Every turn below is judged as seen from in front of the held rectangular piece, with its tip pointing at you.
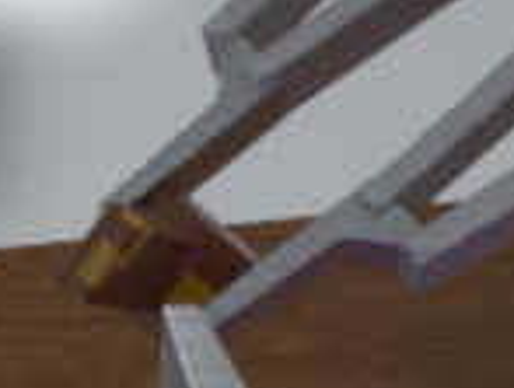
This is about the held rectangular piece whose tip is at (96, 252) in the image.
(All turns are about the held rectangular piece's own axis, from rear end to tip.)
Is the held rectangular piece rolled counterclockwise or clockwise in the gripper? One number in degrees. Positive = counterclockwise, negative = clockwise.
8
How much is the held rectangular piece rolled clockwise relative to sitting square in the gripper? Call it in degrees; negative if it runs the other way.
-8
